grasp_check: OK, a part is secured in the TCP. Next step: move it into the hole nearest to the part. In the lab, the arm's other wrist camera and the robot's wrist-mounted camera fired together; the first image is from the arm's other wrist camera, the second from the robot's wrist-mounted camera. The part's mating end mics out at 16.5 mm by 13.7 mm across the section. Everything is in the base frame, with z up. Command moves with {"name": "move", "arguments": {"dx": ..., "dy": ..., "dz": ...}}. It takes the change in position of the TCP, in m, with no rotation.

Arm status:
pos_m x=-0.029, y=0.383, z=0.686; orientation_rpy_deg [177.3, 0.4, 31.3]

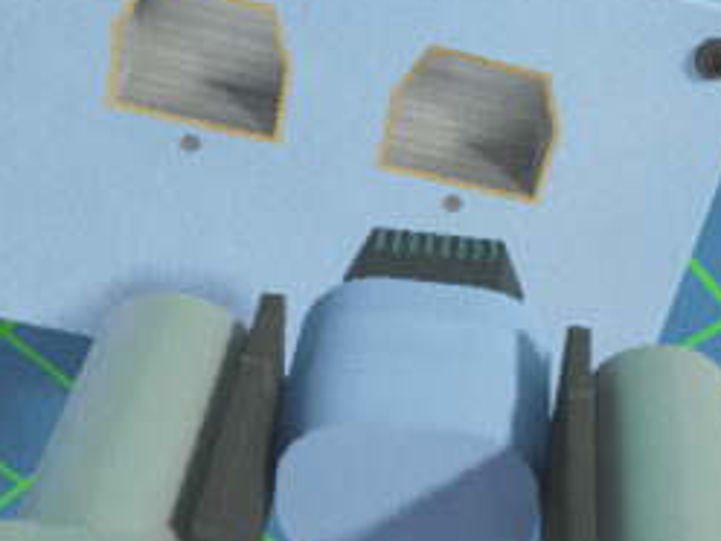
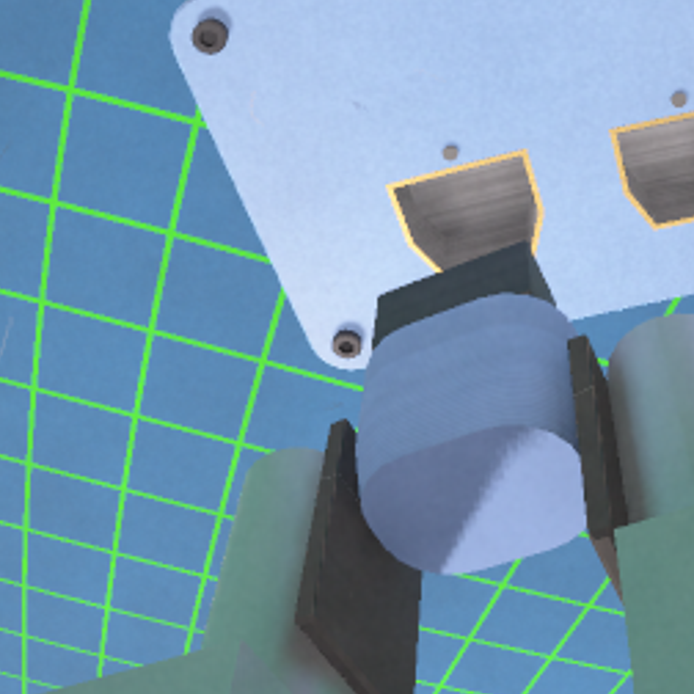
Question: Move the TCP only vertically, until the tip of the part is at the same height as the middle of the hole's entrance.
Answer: {"name": "move", "arguments": {"dx": 0.000, "dy": 0.000, "dz": -0.029}}

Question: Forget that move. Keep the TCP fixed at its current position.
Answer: {"name": "move", "arguments": {"dx": 0.000, "dy": 0.000, "dz": 0.000}}
